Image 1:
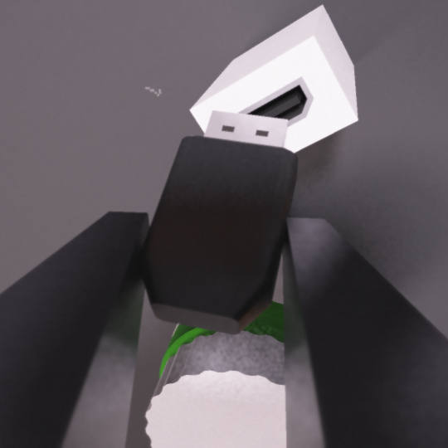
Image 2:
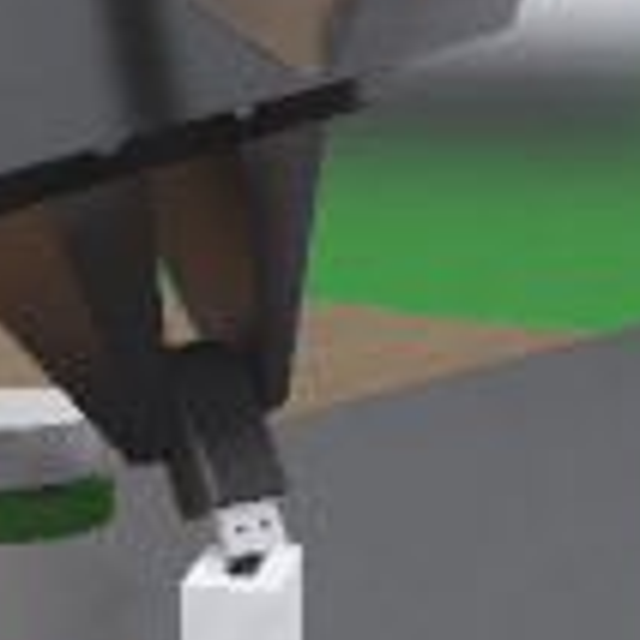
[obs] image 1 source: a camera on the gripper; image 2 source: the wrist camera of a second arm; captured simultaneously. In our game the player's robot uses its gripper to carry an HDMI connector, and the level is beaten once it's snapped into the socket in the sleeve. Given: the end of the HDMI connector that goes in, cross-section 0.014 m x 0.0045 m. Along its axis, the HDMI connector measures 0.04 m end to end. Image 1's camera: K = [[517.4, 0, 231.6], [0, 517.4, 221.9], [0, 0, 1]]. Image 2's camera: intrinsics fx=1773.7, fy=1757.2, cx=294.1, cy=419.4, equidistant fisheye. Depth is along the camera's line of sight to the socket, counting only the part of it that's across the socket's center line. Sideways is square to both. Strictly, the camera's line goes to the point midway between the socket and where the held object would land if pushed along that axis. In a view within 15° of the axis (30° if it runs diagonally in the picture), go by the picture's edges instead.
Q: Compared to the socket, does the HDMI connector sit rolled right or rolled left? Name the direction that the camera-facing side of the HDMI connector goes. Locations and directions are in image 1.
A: Right
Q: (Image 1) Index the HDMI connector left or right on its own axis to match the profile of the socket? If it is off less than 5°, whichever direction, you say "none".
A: Left
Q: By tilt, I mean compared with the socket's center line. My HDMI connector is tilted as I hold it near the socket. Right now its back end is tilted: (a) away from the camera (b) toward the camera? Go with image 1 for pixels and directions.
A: a
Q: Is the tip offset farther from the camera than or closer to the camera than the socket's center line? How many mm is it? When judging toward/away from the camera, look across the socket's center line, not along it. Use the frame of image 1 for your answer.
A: Farther, 2.6 mm
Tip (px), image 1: (250, 122)
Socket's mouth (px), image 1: (271, 114)
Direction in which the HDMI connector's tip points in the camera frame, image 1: [0.22, -0.83, 0.52]
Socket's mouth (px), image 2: (243, 566)
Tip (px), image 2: (252, 553)
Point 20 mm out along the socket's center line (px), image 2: (243, 456)
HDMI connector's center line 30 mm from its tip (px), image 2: (200, 397)
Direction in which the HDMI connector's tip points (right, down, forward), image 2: [0.32, 0.94, -0.16]
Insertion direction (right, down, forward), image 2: [0.00, 0.98, 0.20]
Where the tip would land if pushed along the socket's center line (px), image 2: (252, 560)
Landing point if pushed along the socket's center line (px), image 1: (251, 120)
